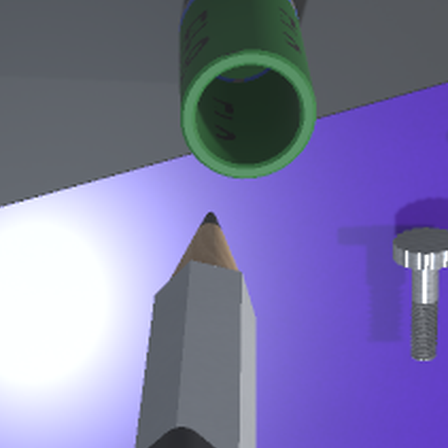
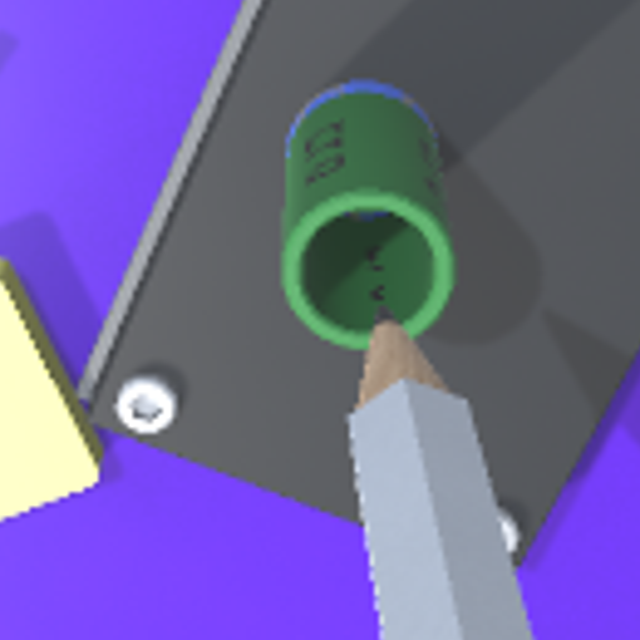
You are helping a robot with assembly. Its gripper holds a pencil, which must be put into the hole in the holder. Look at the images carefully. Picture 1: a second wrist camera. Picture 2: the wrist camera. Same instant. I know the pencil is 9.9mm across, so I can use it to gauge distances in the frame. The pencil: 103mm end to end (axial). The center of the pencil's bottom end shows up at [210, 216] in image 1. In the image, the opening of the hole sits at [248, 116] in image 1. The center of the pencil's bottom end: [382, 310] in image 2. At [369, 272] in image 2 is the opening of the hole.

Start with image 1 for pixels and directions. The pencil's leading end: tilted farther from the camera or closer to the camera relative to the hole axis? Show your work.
If it were straight, the pencil would be seen about 24° from end-on
It's seen about 21° from end-on
Its tail end leans 24 - 21 = 3° closer to the camera, so its leading end points farther from the camera
Final answer: Farther

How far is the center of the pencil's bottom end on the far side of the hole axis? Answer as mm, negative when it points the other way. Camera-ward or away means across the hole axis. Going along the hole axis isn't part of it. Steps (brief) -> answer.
Image 1: leading end at [210, 216], hole at [248, 116]
Image 2: leading end at [382, 310], hole at [369, 272]
Let g be the gap along the axis, d the offset away from image 1's camera, and s the offset to the right in image 1
s ≈ -5.0 mm
In image 1 it looks 9.9 mm out along the axis: 0.35 g + 0.94 d + 0.03 s = 9.9
In image 2 it looks 3.1 mm out along the axis: 0.38 g - 0.56 d + 0.74 s = 3.1
Solving: g = 21.7 mm, d = 2.6 mm
Final answer: 2.6

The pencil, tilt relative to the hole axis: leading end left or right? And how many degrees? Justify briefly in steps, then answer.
Leading end at [210, 216]
30 mm back along its center line: [203, 334]
If it were straight, that would be at [217, 347]
The difference has a component of 12.6 px left
At about 10.92 px/mm, that's 12.6 / 10.92 = 1.2 mm
Its tail end leans asin(1.2 / 30) = 2° that way, so its leading end points right
Final answer: 2° right

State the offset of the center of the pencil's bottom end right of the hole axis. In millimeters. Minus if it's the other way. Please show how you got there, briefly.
Leading end at [210, 216], hole at [248, 116]
Gap along the axis ≈ 21.8 mm
Pushed straight in, it lands at [207, 142]
Its miss has a component of 42.9 px left
Scale that way ≈ 8.52 px/mm
Offset = 42.9 / 8.52 = 5.0 mm
Final answer: -5.0

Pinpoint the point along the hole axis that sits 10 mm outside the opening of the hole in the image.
[251, 148]

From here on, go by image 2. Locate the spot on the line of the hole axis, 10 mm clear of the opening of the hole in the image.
[371, 316]

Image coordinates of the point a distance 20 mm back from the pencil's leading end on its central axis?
[406, 416]

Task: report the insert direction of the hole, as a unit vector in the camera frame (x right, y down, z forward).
[0.01, -0.55, 0.83]

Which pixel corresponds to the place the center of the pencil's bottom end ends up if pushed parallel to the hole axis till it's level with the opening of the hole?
[376, 215]
